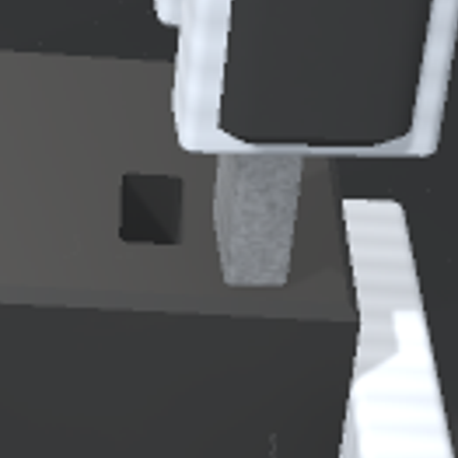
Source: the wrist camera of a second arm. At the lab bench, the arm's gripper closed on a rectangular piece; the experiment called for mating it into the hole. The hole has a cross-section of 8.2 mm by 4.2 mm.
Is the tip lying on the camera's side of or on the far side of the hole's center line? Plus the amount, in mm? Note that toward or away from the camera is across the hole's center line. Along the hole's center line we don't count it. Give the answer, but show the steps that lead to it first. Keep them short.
Tip at [248, 249], hole at [152, 208]
Gap along the axis ≈ 0.3 mm
Pushed straight in, it lands at [247, 253]
Its miss has a component of 35.5 px towards the camera
Scale that way ≈ 8.69 px/mm
Offset = 35.5 / 8.69 = 4.1 mm
Final answer: Camera's side, 4.1 mm

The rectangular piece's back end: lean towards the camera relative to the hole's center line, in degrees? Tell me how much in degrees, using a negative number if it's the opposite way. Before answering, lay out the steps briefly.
If it were straight, the rectangular piece would be seen about 55° from end-on
It's seen about 52° from end-on
Its back end leans 55 - 52 = 3° towards the camera, so its tip points away from the camera
Final answer: 3

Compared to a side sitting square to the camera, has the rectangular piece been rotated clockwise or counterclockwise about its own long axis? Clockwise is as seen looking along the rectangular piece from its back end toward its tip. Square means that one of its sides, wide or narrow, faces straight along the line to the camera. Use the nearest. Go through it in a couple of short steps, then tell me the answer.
Across its tip, its midline runs from [217, 249] to [278, 249]
Square to the camera, that would run from [217, 245] to [278, 253]
So it's rolled about 11° counterclockwise
Final answer: Counterclockwise

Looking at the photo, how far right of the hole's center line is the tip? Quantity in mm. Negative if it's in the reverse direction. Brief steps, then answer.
Tip at [248, 249], hole at [152, 208]
Gap along the axis ≈ 0.3 mm
Pushed straight in, it lands at [247, 253]
Its miss has a component of 99.8 px right
Scale that way ≈ 15.16 px/mm
Offset = 99.8 / 15.16 = 6.6 mm
Final answer: 6.6
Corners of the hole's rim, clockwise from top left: [122, 172], [183, 176], [184, 245], [119, 241]
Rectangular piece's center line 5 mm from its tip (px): [255, 186]
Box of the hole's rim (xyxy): [119, 172, 184, 245]
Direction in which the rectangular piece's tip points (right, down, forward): [-0.11, 0.88, 0.46]
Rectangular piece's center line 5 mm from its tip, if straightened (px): [256, 184]
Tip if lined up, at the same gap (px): [152, 203]
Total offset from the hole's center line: 7.7 mm
